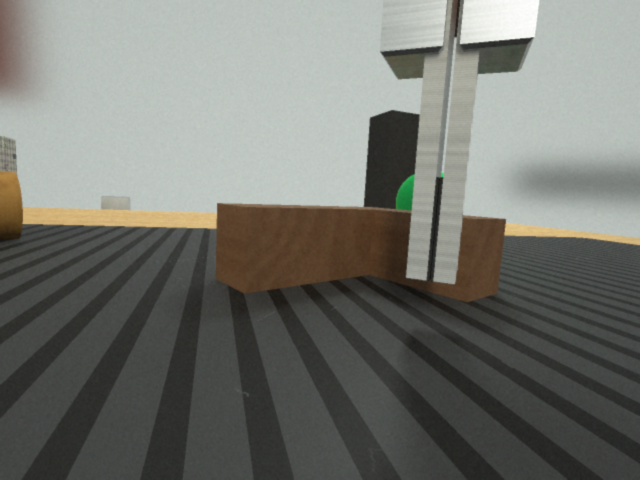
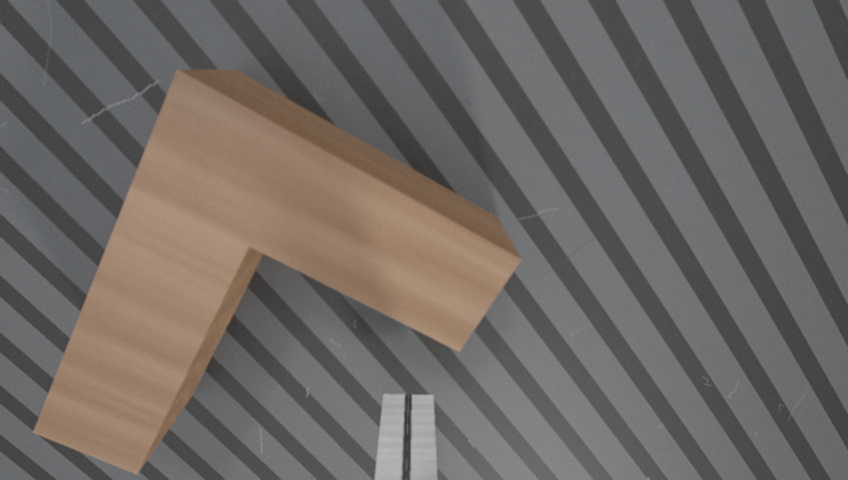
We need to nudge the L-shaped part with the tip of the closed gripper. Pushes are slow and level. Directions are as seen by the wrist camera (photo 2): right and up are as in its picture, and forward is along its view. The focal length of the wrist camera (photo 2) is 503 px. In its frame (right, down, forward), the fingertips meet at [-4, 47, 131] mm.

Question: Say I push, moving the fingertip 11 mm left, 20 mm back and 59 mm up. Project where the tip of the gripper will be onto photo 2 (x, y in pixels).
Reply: [354, 187]

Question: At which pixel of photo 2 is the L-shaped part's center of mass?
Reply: [257, 257]

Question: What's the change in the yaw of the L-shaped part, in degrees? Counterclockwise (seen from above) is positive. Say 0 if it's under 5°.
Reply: 33

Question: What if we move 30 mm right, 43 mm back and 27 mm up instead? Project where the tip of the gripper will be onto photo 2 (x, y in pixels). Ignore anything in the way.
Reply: [570, 353]
